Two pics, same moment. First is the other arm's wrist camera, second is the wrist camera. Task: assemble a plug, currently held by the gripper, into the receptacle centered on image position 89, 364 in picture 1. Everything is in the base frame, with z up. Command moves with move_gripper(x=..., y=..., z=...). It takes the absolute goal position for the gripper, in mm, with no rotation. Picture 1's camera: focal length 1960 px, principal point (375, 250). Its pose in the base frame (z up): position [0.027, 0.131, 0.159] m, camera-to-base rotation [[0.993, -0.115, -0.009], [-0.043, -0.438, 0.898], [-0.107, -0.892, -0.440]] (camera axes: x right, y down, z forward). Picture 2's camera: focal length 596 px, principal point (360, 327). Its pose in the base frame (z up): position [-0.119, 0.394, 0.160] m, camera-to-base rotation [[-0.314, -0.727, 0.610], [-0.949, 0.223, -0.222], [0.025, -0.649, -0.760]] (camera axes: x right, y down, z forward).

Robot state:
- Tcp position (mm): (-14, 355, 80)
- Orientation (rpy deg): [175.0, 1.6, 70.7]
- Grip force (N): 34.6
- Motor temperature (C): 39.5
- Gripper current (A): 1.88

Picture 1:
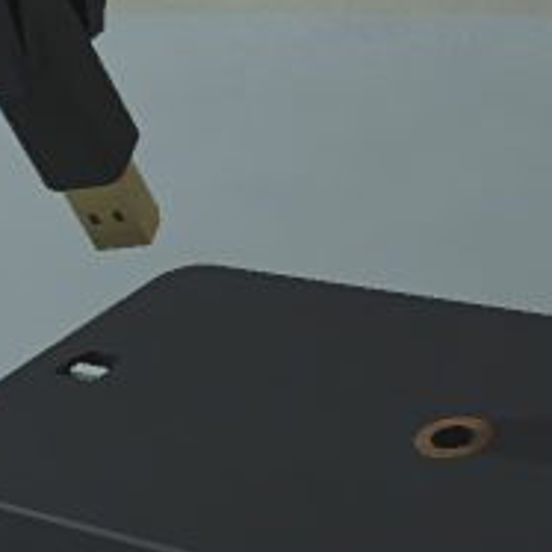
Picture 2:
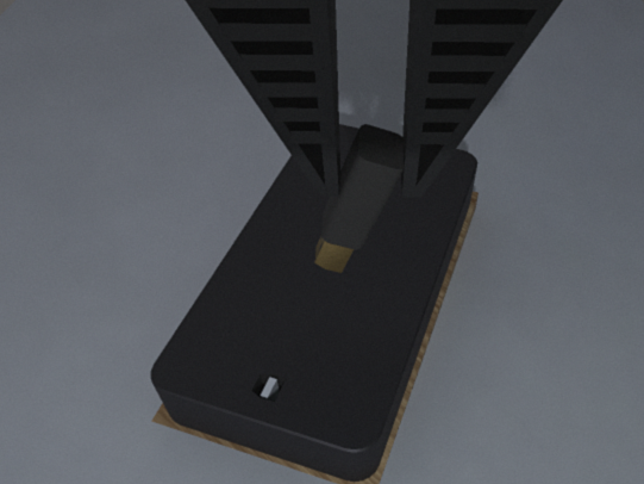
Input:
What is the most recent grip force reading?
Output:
34.6 N

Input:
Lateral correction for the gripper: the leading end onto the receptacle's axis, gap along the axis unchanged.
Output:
move_gripper(x=-29, y=378, z=78)

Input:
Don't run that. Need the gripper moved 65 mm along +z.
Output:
move_gripper(x=-14, y=355, z=145)
